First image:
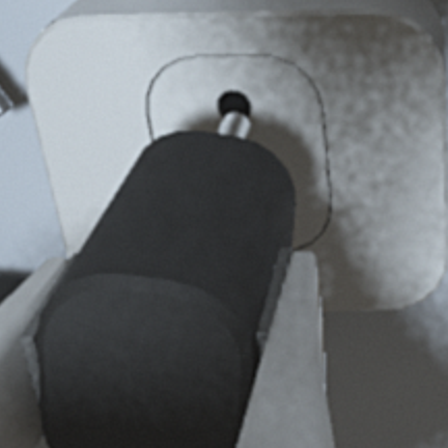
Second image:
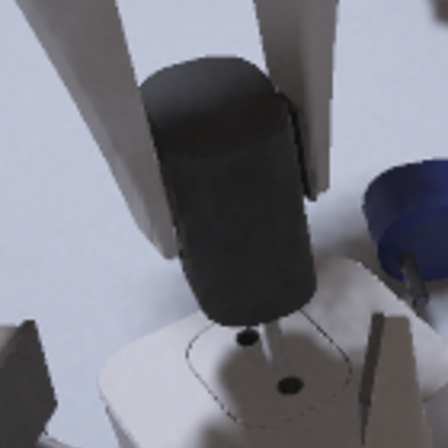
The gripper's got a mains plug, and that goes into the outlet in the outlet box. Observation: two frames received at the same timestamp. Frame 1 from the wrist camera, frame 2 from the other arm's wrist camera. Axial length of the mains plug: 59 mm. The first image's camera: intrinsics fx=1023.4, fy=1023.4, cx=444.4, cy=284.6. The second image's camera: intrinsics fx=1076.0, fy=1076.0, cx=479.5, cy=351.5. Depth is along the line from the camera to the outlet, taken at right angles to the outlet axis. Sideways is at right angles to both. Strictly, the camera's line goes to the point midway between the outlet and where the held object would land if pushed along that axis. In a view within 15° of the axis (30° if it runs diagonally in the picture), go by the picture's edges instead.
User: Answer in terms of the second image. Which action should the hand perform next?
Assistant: Turn the mains plug 10° counterclockwise, as seen from its tail end. Then guide it straight in.
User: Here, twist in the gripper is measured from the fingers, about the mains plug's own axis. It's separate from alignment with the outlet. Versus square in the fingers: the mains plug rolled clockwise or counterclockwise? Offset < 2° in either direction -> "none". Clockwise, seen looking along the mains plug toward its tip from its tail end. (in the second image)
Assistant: clockwise
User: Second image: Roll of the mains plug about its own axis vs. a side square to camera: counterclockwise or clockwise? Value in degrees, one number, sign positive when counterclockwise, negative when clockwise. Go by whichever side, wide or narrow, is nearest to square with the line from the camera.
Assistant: 11
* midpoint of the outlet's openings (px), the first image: (241, 159)
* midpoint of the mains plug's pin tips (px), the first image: (233, 178)
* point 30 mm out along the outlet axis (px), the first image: (207, 244)
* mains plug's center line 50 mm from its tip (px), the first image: (161, 353)
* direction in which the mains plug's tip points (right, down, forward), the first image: [0.00, -0.51, 0.86]
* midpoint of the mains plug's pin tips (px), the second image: (262, 336)
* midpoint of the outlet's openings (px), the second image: (268, 361)
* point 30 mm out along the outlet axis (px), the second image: (245, 257)
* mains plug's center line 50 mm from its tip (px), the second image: (220, 143)
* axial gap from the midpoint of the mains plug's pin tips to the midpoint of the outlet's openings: 7.7 mm
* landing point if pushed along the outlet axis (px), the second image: (268, 361)
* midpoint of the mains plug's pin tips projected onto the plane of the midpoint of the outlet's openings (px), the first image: (241, 159)
